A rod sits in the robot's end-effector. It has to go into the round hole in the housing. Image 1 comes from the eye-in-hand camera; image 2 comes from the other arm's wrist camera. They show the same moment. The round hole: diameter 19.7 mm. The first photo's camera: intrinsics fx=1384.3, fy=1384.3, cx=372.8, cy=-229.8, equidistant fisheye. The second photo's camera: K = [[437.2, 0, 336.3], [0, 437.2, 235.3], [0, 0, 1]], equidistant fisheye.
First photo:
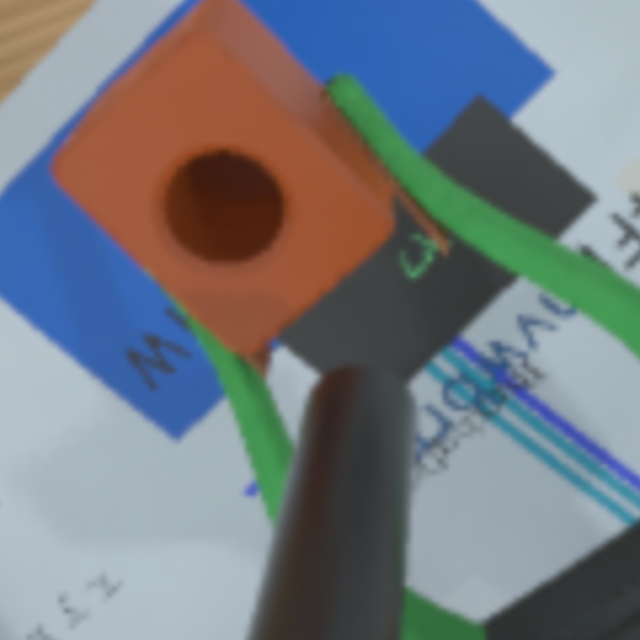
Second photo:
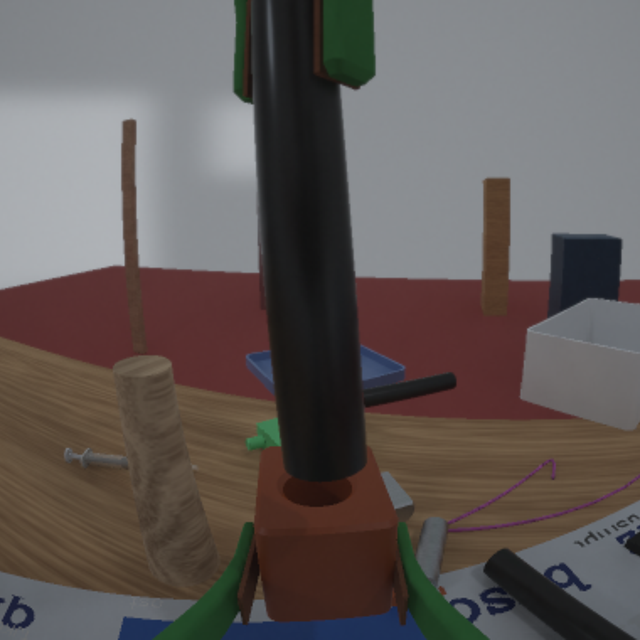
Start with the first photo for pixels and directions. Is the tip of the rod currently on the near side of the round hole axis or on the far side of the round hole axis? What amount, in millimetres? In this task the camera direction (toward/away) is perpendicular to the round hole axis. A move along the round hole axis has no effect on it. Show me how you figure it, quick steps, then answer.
The first photo: tip at (361,414), round hole at (223,211)
The second photo: tip at (325,460), round hole at (317,483)
Let g be the gap along the axis, d the offset away from the first photo's camera, and s the offset to the right in the first photo
s ≈ 24.2 mm
In the first photo it looks 23.7 mm out along the axis: 0.33 g + 0.93 d - 0.15 s = 23.7
In the second photo it looks 4.6 mm out along the axis: 0.83 g - 0.38 d - 0.41 s = 4.6
Solving: g = 26.6 mm, d = 19.9 mm
Answer: Far side, 19.9 mm

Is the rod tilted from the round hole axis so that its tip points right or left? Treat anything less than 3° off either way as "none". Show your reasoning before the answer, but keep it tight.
Tip at (361,414)
50 mm back along its center line: (330,607)
If it were straight, that would be at (364,606)
The difference has a component of 33.9 px left
At about 8.98 px/mm, that's 33.9 / 8.98 = 3.8 mm
Its tail end leans asin(3.8 / 50) = 4° that way, so its tip points right
Answer: Right
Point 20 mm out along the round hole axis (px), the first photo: (210,254)
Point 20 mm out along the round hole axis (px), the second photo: (315,423)
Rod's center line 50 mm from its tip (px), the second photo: (303,203)
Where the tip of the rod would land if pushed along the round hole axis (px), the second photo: (328,556)
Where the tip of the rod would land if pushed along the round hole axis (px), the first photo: (360,341)

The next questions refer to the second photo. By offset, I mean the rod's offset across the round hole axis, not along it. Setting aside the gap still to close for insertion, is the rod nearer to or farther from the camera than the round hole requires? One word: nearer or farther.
nearer
